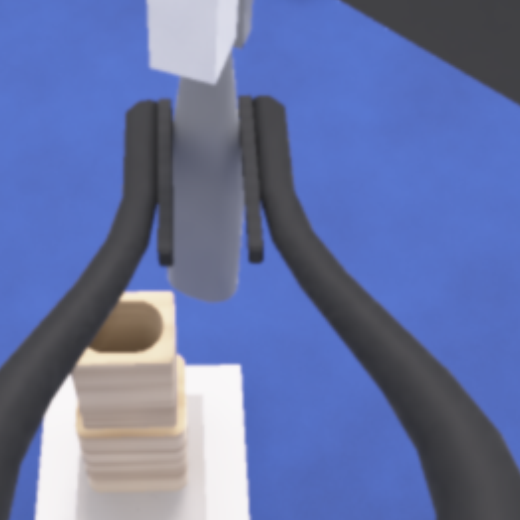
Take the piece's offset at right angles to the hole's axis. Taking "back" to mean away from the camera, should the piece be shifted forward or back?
back

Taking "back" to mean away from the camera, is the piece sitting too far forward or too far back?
too far forward

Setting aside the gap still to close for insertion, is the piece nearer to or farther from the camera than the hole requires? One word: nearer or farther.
nearer

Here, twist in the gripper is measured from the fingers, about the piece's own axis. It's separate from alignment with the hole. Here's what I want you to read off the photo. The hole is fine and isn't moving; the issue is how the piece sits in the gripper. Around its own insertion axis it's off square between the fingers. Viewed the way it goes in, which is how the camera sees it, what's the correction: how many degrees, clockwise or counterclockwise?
20 degrees counterclockwise

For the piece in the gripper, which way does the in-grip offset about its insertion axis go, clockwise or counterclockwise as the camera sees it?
clockwise

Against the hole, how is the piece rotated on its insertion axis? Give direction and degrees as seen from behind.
Clockwise 20°

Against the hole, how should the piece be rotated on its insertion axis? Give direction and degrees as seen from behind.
Anticlockwise 20°

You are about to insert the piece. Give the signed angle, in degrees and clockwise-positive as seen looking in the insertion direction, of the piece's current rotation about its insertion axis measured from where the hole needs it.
+20°

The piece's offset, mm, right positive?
17.2 mm

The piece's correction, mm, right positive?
-17.2 mm
